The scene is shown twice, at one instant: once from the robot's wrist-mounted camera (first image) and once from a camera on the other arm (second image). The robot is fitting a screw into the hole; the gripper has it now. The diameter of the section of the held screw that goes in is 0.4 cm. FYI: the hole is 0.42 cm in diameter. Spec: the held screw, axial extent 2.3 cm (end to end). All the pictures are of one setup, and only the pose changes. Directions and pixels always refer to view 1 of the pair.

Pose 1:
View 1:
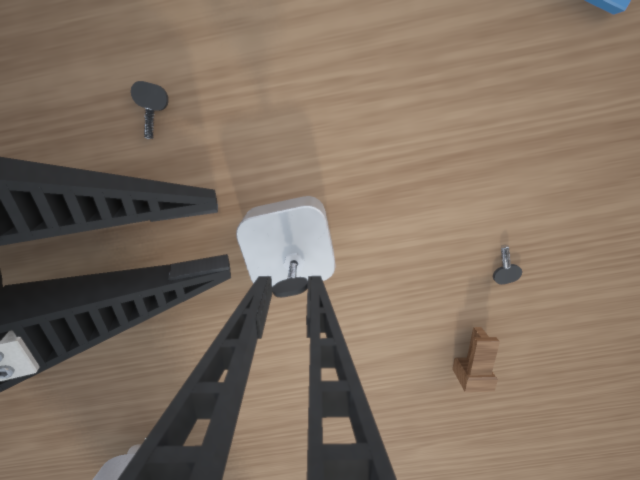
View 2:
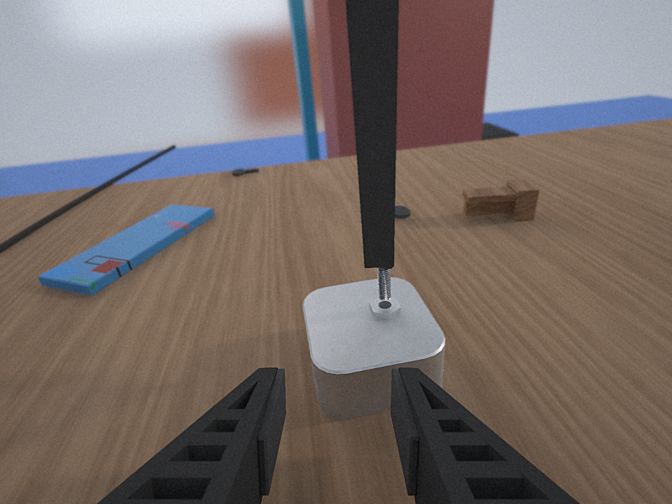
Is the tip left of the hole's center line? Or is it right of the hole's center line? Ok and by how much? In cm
0.00 cm

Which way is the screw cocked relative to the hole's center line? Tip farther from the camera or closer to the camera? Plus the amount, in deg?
0°

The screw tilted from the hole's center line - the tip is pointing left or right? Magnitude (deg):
0°

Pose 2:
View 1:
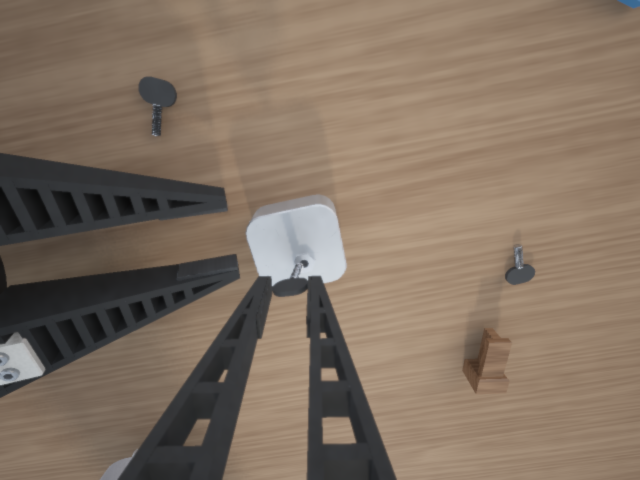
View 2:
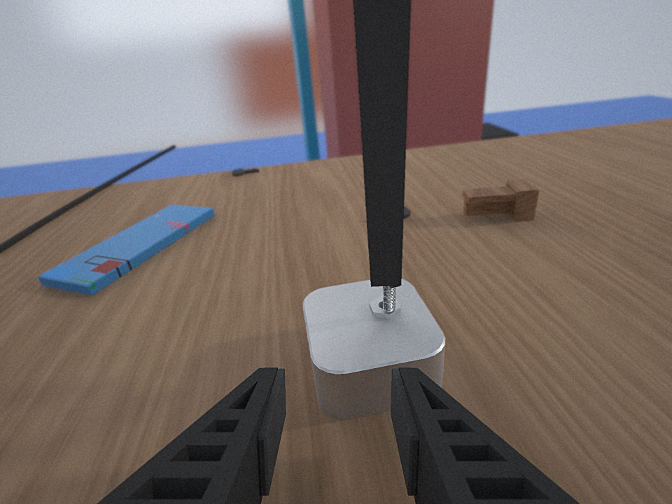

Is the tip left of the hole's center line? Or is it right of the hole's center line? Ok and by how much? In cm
left, 0.22 cm

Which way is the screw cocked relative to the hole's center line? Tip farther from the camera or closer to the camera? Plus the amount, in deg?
closer, 2°

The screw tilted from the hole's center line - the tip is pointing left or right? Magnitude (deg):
right, 9°

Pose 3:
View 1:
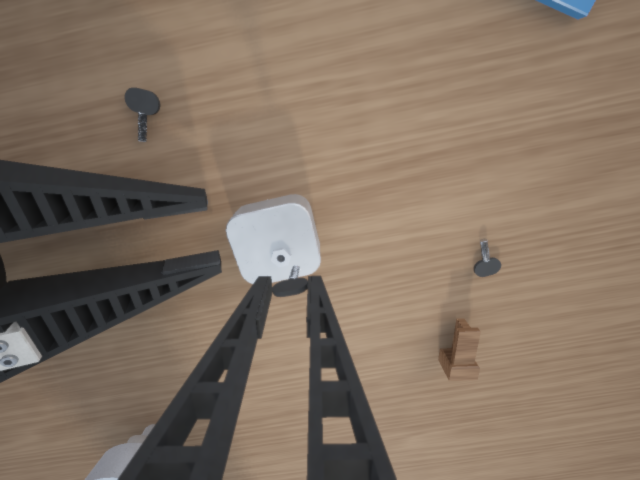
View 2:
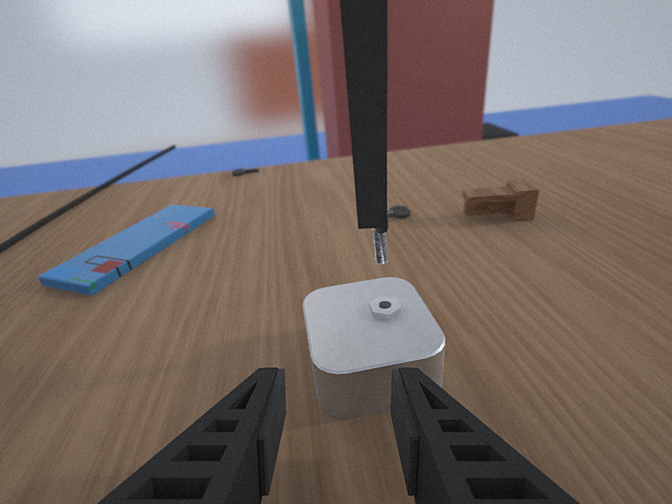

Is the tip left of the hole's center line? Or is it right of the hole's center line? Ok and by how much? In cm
right, 0.81 cm

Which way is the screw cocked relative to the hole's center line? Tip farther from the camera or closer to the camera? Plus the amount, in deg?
farther, 2°

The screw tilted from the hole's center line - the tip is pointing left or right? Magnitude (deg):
right, 5°

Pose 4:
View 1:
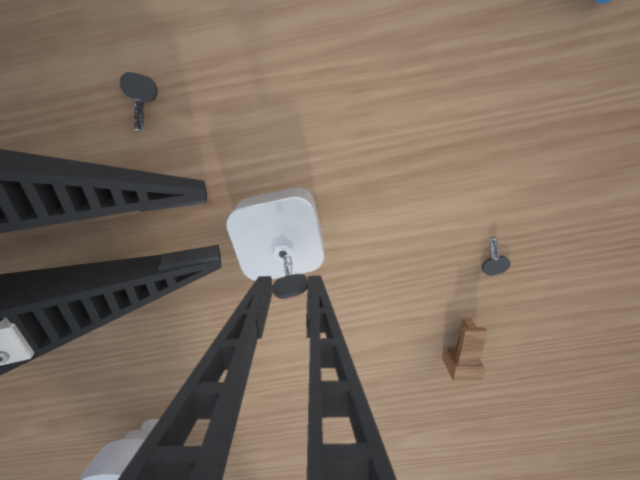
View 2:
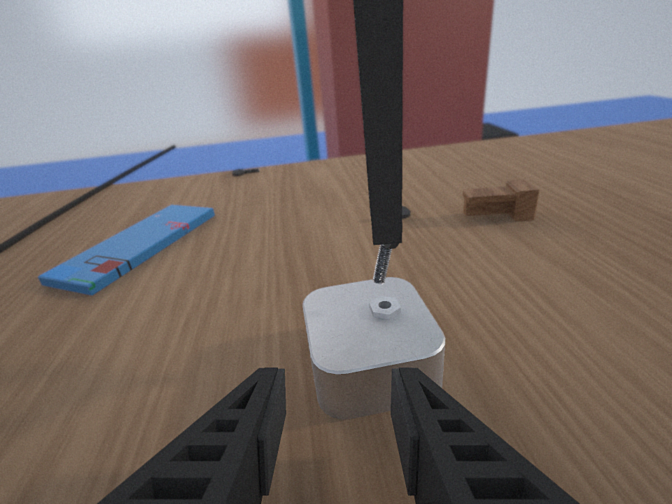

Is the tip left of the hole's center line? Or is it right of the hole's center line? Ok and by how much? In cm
right, 0.24 cm

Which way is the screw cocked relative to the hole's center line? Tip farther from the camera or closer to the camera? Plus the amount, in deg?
closer, 11°

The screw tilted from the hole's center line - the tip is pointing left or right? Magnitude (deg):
left, 11°
